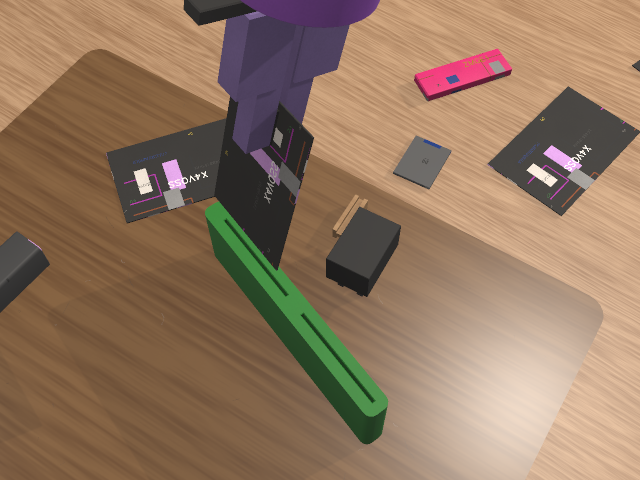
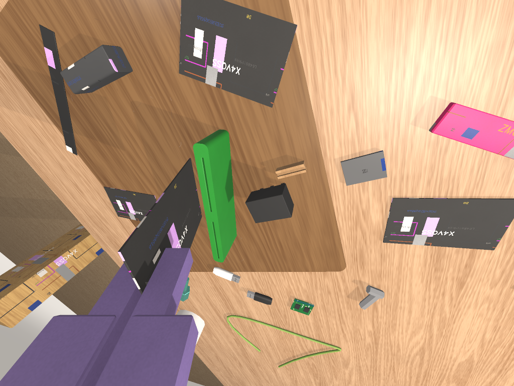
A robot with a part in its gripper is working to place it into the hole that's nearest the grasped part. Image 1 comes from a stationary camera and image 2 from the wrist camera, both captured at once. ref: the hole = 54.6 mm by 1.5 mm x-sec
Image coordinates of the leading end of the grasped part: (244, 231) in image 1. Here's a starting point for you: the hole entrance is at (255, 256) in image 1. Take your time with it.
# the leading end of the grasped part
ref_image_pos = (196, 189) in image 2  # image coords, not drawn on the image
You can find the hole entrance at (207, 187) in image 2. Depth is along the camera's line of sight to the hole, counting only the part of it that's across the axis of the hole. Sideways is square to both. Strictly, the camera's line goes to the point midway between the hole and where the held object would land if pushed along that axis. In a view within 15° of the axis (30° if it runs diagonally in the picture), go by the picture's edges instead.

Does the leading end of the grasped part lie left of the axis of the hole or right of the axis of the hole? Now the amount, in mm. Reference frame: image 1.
left, 3 mm
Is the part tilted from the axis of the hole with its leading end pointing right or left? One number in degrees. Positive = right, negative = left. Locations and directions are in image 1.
-14
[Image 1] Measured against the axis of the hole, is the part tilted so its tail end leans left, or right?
right
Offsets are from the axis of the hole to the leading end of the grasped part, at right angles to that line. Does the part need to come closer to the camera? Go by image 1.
Yes.
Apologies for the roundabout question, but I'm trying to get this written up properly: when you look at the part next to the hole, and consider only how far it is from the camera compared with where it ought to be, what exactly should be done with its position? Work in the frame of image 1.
Move it closer to the camera
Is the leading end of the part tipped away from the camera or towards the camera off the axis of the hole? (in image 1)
towards
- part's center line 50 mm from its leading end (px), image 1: (260, 158)
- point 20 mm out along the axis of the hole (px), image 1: (251, 235)
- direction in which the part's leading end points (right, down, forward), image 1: [-0.22, 0.64, 0.74]
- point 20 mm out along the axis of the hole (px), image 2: (195, 199)
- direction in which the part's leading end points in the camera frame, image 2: [0.00, -0.53, 0.85]
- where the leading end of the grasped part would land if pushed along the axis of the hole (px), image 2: (205, 180)
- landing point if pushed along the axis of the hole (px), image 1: (247, 247)
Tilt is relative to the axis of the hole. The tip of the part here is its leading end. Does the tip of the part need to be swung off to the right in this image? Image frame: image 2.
Yes.
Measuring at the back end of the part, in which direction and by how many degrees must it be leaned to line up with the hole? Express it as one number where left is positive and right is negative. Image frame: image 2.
+11°
